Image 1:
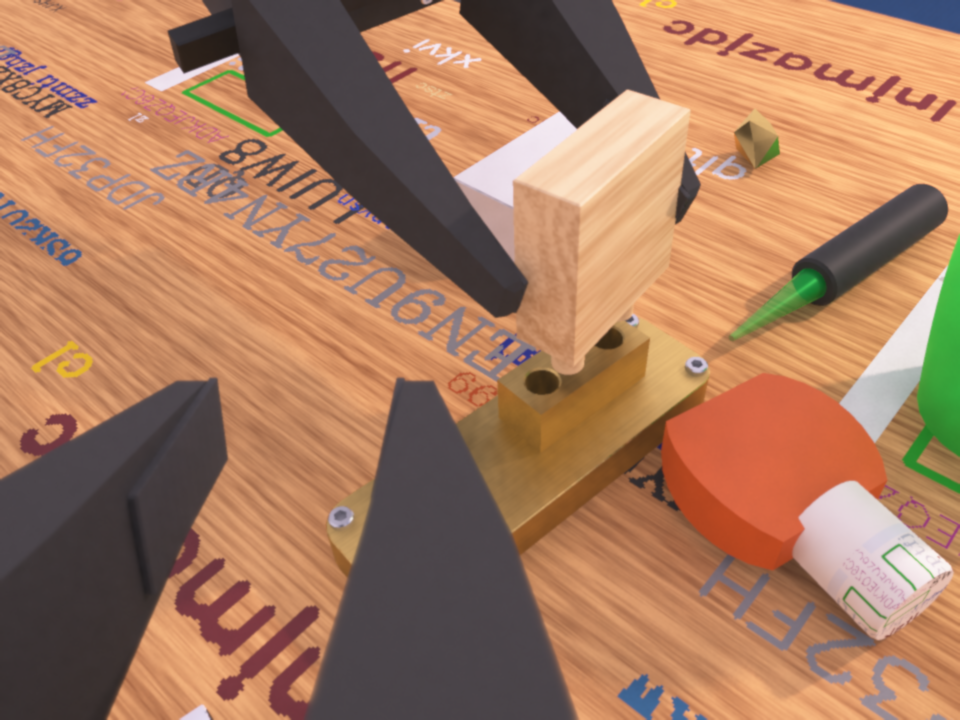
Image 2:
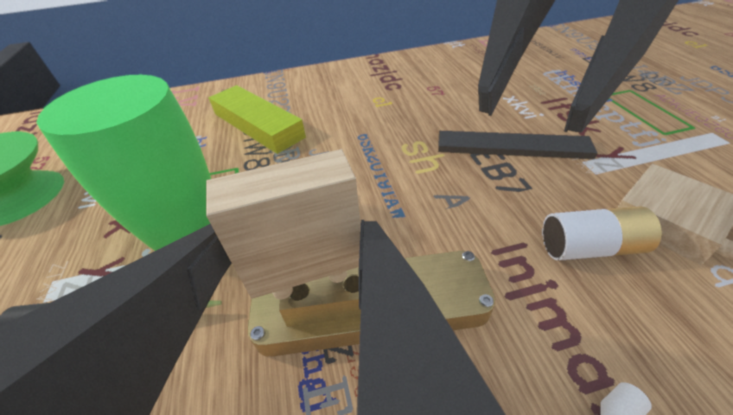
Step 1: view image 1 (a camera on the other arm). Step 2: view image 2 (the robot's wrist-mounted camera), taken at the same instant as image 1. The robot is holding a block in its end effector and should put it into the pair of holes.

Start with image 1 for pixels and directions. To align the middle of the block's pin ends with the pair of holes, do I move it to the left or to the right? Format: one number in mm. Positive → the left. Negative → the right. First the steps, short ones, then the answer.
Tip at [593, 337], pair of holes at [575, 358]
Gap along the axis ≈ 4.0 mm
Pushed straight in, it lands at [592, 348]
Its miss has a component of 16.7 px to the right
Scale that way ≈ 3.6 px/mm
Offset = 16.7 / 3.6 = 4.6 mm
Answer: 4.6

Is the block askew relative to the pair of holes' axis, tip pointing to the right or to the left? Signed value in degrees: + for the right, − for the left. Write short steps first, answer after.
Tip at [593, 337]
50 mm back along its center line: [602, 185]
If it were straight, that would be at [604, 184]
The difference has a component of 1.1 px to the left
At about 4.27 px/mm, that's 1.1 / 4.27 = 0.3 mm
Its tail end leans asin(0.3 / 50) = 0° that way
Answer: 0

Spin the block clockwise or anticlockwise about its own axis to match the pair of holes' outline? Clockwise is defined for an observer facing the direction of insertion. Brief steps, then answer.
Across its tip, its midline runs from [580, 331] to [606, 343]
Matched to the pair of holes, that would run from [582, 330] to [604, 345]
So it's rolled about 11° anticlockwise
Answer: Clockwise

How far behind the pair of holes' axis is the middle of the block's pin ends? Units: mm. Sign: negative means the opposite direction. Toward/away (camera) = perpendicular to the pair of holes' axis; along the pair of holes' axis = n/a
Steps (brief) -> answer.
Image 1: tip at [593, 337], pair of holes at [575, 358]
Image 2: tip at [310, 283], pair of holes at [326, 287]
Let g be the gap along the axis, d the offset away from image 1's camera, and s the offset to the right in image 1
s ≈ 4.6 mm
In image 1 it looks 6.0 mm out along the axis: 0.71 g + 0.71 d - 0.01 s = 6.0
In image 2 it looks 3.5 mm out along the axis: 0.56 g - 0.44 d + 0.7 s = 3.5
Solving: g = 4.0 mm, d = 4.5 mm
Answer: 4.5

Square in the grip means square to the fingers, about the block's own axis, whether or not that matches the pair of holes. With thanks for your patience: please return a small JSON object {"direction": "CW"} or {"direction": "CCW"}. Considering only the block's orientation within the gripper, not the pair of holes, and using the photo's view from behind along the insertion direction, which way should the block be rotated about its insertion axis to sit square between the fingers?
{"direction": "CW"}

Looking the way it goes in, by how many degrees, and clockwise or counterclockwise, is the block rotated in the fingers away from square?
It's rotated 18° counterclockwise away from square.

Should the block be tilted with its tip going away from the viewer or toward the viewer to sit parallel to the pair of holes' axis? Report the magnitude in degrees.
0°

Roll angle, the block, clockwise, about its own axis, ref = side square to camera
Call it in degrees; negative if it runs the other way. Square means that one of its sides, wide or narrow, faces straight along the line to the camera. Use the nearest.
30

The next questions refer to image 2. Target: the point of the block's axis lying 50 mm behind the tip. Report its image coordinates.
[287, 204]

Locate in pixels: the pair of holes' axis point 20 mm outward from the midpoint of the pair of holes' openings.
[319, 260]

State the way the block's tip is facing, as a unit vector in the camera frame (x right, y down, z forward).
[0.05, 0.70, 0.71]

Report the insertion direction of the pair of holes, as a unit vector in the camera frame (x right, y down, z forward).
[0.06, 0.70, 0.71]

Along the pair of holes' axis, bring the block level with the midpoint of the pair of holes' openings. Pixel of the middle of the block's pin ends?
[312, 288]

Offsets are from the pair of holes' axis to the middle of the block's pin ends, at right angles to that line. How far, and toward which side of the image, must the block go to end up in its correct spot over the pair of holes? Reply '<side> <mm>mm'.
right 6.2mm

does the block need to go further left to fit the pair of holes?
no
